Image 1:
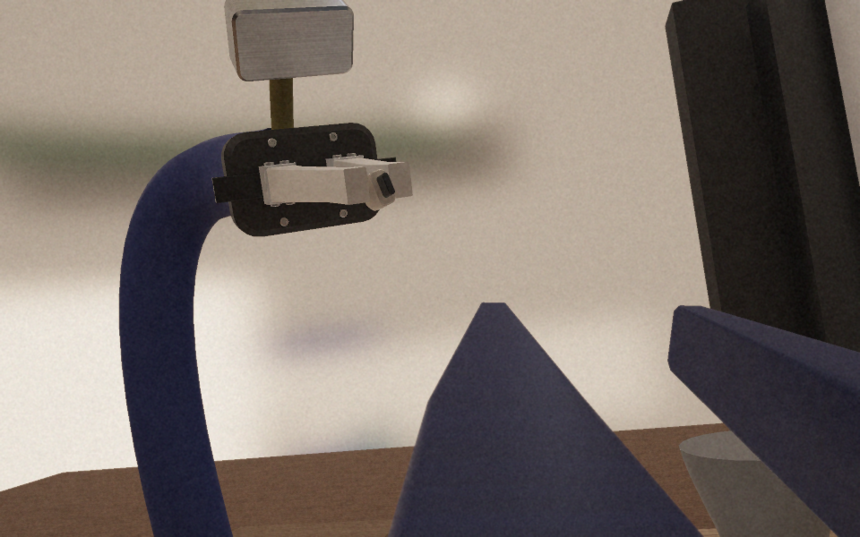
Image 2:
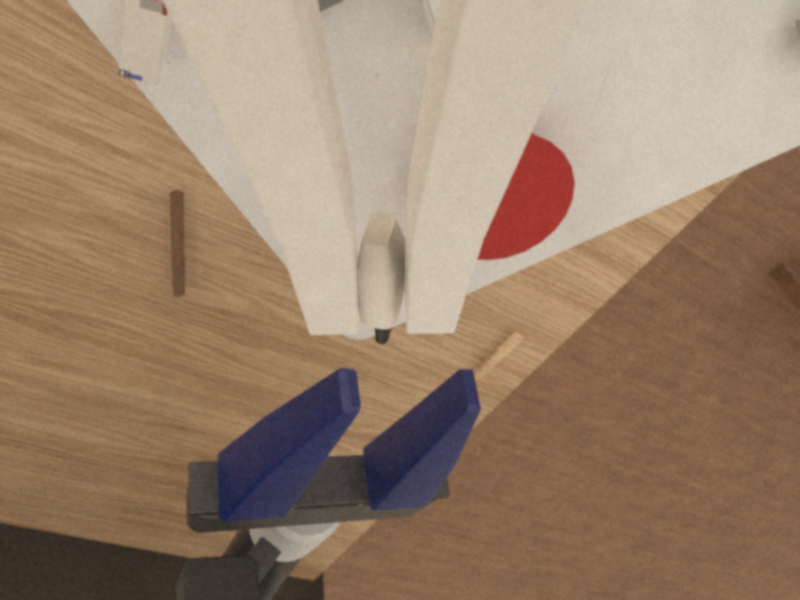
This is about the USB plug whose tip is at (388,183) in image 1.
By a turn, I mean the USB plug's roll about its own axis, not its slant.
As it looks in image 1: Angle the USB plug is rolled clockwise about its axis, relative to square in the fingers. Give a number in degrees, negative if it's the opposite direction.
-13

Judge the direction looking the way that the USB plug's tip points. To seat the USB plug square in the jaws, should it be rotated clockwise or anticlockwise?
anticlockwise

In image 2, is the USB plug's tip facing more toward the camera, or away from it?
away

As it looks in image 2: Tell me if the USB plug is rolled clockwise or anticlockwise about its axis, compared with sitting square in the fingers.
clockwise
